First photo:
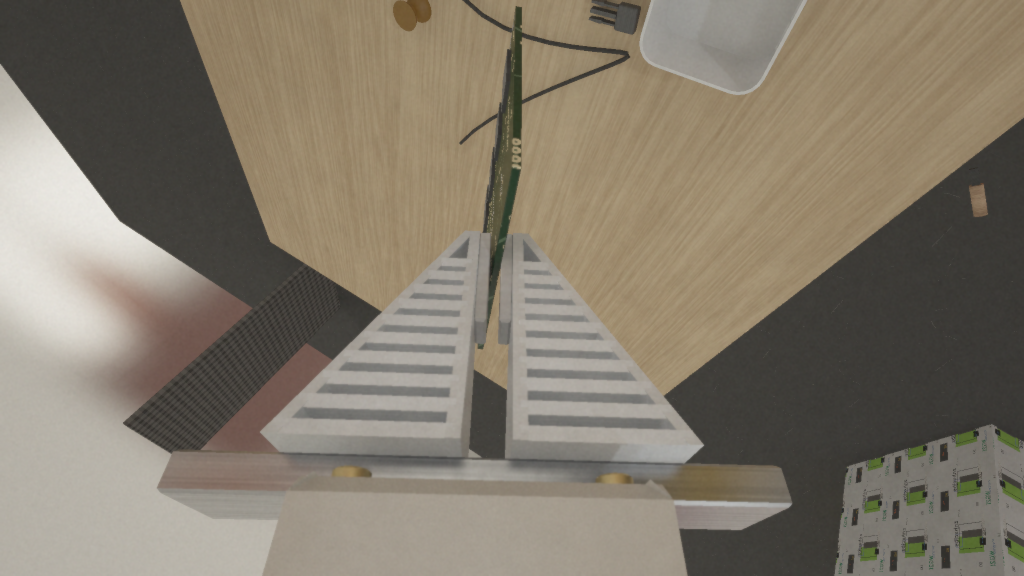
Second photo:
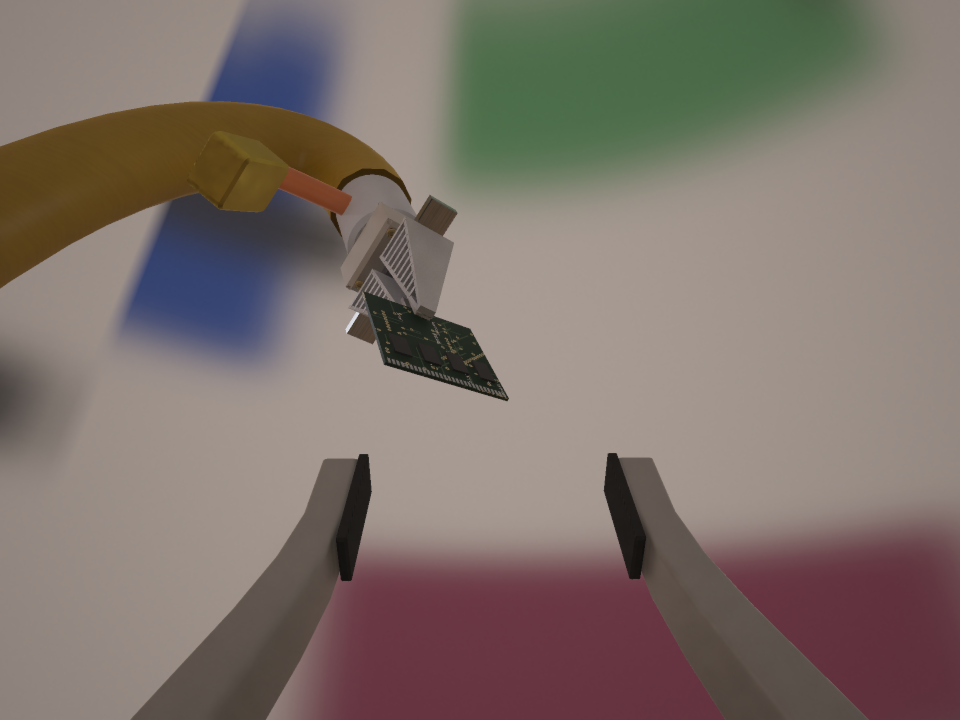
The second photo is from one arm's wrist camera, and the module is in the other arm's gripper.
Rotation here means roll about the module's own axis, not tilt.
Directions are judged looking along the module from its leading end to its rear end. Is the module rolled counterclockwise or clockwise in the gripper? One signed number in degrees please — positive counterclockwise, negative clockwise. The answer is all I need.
6
